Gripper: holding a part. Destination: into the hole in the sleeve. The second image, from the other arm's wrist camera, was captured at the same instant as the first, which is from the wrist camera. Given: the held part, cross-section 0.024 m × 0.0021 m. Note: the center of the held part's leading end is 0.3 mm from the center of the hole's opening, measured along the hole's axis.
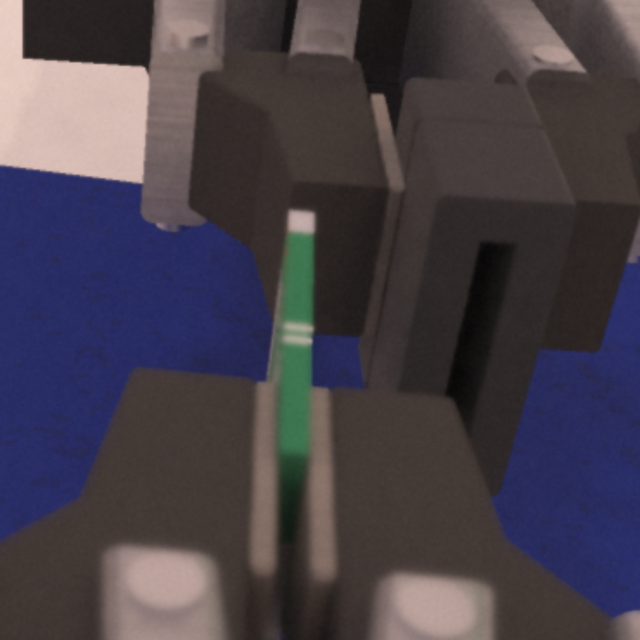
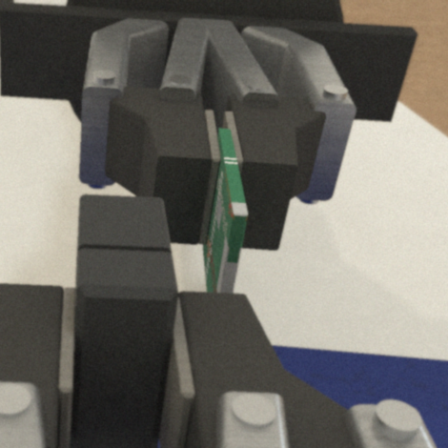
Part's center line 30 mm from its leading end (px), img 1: (275, 558)

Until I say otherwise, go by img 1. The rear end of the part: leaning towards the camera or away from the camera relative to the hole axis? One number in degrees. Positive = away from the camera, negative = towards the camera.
-1.4

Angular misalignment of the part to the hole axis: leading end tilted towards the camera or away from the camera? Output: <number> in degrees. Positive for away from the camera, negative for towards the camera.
1.4
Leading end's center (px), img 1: (285, 323)

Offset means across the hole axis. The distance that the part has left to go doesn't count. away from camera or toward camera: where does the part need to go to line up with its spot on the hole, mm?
away from camera, 8 mm
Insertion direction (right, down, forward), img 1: [0.02, -0.58, 0.82]

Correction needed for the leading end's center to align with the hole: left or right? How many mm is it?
Right, 16 mm

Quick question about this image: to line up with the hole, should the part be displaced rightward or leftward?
It should be displaced rightward.
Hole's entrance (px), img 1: (470, 357)
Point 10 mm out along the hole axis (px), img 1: (488, 427)
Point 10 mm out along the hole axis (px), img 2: (112, 258)
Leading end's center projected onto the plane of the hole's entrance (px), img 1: (285, 321)
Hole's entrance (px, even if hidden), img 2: (114, 292)

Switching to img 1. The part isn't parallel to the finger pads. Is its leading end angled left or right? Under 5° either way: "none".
none
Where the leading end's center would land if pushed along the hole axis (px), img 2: (228, 283)
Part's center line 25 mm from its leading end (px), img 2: (217, 204)

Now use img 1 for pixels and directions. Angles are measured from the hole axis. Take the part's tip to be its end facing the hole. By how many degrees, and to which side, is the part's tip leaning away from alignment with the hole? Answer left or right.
3.9 degrees, right

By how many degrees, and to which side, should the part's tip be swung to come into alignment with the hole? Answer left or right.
3.9 degrees, left
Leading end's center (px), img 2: (228, 282)
